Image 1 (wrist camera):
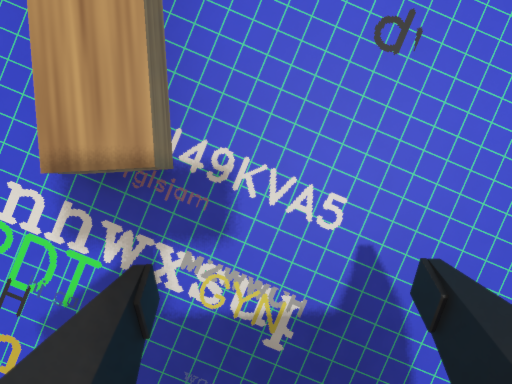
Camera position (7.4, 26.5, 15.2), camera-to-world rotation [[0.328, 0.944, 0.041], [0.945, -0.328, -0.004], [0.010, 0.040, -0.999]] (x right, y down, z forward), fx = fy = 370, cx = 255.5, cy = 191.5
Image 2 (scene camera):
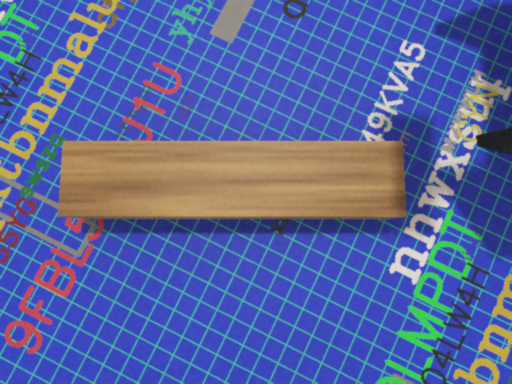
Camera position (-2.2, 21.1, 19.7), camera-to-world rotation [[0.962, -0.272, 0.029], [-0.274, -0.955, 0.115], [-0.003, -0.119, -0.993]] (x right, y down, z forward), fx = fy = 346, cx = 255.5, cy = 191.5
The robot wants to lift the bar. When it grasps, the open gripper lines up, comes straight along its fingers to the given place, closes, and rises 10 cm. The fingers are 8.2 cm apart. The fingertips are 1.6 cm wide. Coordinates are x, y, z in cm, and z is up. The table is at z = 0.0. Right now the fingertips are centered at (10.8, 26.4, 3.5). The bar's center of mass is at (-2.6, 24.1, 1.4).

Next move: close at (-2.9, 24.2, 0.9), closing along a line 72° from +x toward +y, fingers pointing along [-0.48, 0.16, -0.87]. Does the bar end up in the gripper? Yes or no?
Yes
